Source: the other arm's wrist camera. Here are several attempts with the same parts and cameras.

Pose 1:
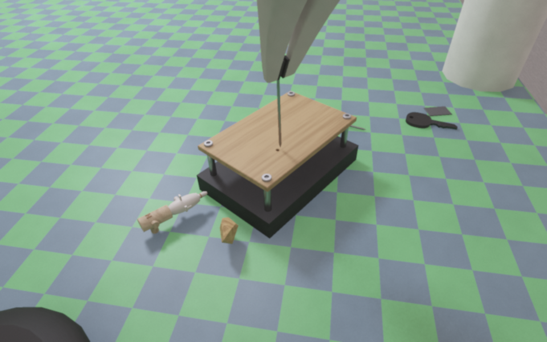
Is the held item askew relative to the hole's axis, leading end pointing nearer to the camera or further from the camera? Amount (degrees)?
0°

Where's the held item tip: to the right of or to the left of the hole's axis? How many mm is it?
right, 1.8 mm

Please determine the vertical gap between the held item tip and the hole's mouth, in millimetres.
1.4 mm

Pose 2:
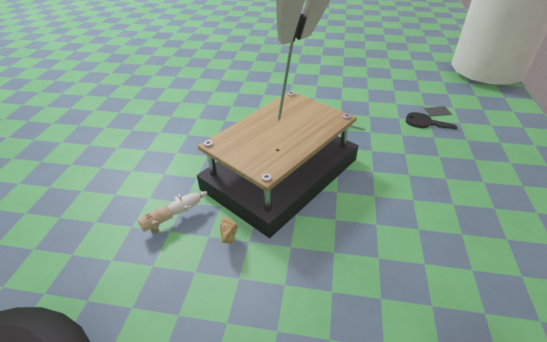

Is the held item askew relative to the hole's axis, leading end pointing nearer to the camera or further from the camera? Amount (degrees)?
nearer, 5°

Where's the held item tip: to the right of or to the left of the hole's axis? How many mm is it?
right, 0.9 mm

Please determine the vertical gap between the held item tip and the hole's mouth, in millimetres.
23.6 mm

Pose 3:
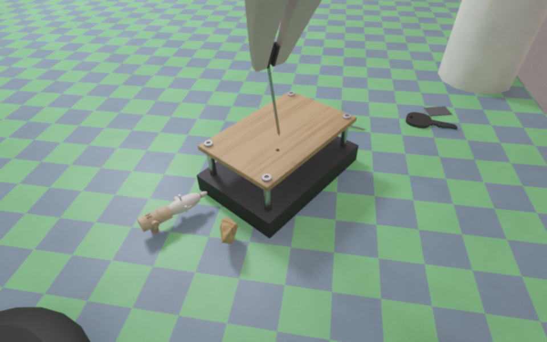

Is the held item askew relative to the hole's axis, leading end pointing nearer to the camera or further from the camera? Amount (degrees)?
further, 5°

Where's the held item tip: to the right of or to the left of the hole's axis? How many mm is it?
right, 1.1 mm

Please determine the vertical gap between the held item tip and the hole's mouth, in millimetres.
12.6 mm

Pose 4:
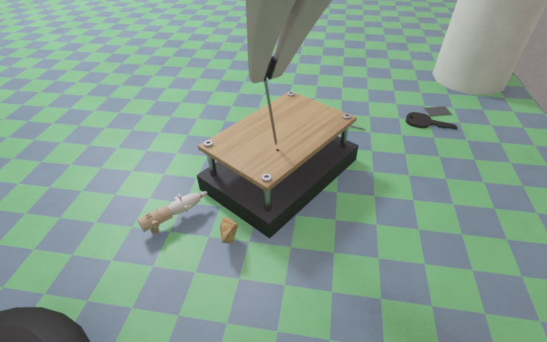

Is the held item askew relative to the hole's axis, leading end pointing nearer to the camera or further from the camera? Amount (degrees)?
further, 3°

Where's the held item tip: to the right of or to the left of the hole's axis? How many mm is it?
left, 0.9 mm

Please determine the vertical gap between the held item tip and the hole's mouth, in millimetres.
2.3 mm

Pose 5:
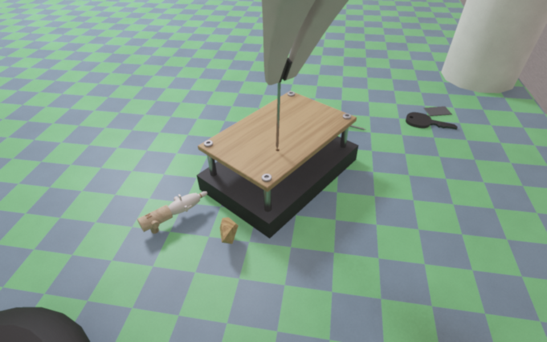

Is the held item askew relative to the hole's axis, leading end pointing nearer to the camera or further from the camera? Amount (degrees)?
further, 1°

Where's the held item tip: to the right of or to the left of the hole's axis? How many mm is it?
left, 0.4 mm

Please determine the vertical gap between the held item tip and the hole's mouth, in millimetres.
1.7 mm

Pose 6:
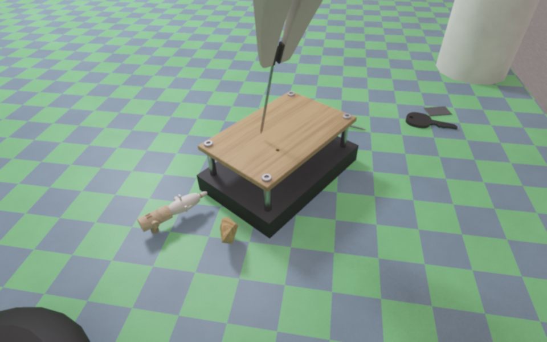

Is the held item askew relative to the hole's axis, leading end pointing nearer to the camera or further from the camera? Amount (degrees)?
nearer, 4°

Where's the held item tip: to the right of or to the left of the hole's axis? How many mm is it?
left, 11.3 mm

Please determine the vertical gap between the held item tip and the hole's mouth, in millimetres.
3.9 mm
